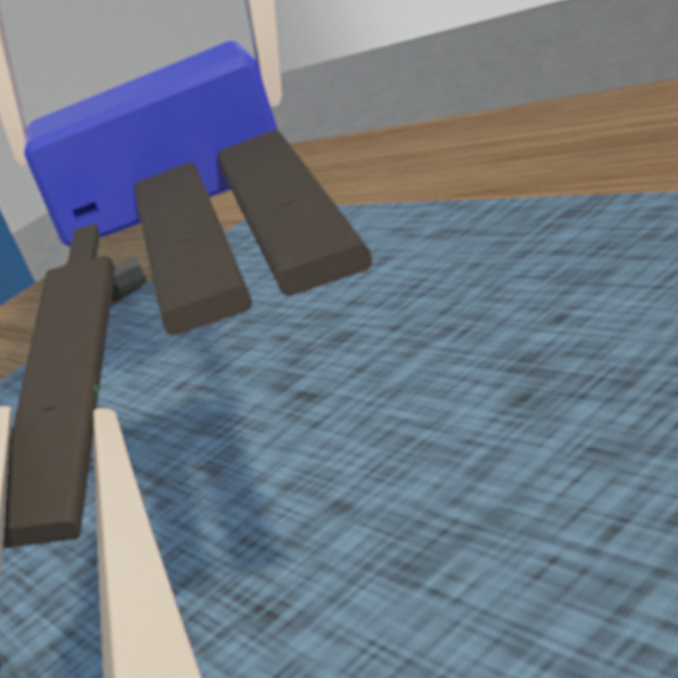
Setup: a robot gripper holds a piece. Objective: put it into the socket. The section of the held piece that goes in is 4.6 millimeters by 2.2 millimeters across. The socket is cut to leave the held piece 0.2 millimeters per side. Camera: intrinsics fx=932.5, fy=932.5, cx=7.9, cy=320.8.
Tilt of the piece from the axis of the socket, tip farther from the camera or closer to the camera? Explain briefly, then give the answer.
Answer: If it were straight, the piece would be seen about 22° from end-on
It's seen about 37° from end-on
Its back end leans 37 - 22 = 15° farther from the camera, so its tip points closer to the camera
So: closer
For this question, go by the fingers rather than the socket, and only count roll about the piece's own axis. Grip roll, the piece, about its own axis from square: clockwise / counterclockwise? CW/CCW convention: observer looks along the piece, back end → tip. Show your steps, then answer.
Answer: Across its tip, its midline runs from (75, 233) to (98, 227)
Square in the fingers, that would run from (74, 229) to (99, 231)
So it's rolled about 23° counterclockwise
So: counterclockwise
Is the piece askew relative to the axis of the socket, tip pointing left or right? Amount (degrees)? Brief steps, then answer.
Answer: Tip at (87, 230)
50 mm back along its center line: (52, 429)
If it were straight, that would be at (96, 362)
The difference has a component of 49.4 px left
At about 6.95 px/mm, that's 49.4 / 6.95 = 7.1 mm
Its back end leans asin(7.1 / 50) = 8° that way, so its tip points right
So: right, 8°
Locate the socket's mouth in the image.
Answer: (85, 211)
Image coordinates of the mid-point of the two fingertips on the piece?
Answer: (51, 419)
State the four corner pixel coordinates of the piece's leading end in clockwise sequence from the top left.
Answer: (73, 228), (96, 222), (100, 231), (77, 237)
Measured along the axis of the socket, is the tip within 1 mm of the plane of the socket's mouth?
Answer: no
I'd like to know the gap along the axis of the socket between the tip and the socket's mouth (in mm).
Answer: 10.3 mm
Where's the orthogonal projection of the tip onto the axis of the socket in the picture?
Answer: (86, 230)
